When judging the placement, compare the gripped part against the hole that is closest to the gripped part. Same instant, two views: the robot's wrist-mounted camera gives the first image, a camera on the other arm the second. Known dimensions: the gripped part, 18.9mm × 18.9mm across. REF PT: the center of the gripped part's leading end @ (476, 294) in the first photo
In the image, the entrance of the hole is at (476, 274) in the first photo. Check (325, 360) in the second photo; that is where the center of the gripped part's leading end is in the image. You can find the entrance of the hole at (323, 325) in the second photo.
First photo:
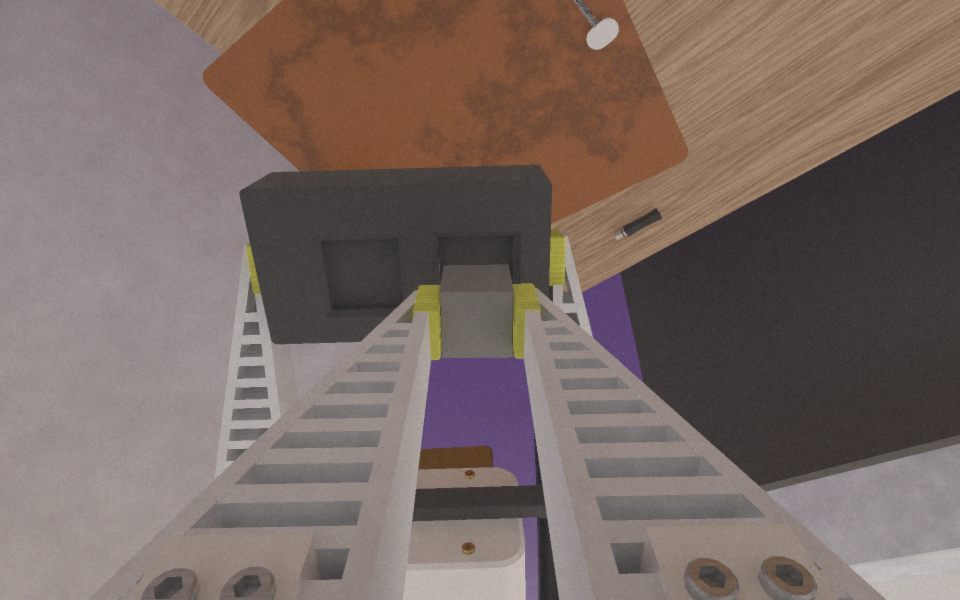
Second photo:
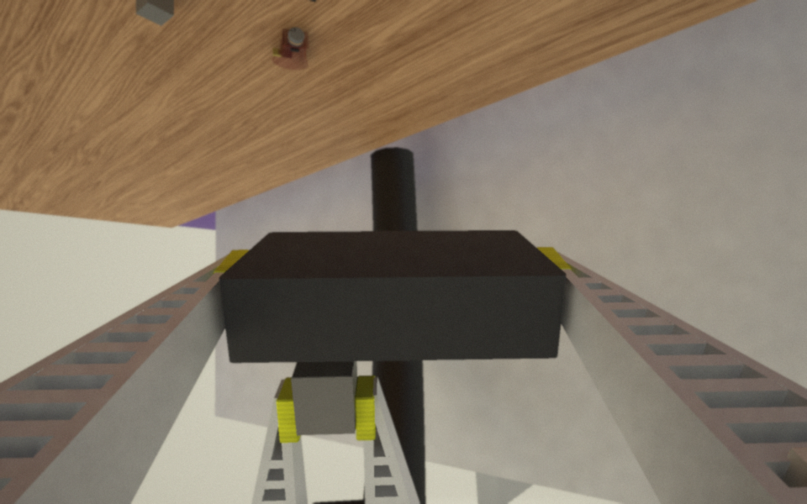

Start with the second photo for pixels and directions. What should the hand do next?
Tilt the gripped part's rear end 3 degrees toward the viewer, pivoting on its leading end. Move the gripped part 2 mm away from the viewer. Then guide it straight in.

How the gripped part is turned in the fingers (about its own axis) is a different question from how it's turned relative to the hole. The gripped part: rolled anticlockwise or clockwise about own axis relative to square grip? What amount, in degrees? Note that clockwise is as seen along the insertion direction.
0 degrees

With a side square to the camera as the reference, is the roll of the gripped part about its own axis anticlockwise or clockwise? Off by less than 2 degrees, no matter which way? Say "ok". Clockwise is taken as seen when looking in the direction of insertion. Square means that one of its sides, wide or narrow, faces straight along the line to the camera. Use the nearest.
Anticlockwise
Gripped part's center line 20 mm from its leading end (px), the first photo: (476, 322)
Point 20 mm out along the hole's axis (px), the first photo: (477, 300)
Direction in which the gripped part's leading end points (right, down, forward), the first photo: [-0.01, -0.38, 0.92]
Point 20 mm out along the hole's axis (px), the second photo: (327, 379)
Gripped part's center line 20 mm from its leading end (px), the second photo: (329, 410)
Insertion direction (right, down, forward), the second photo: [0.00, -0.96, -0.28]
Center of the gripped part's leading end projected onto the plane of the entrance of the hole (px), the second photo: (323, 328)
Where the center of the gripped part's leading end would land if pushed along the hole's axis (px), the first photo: (476, 279)
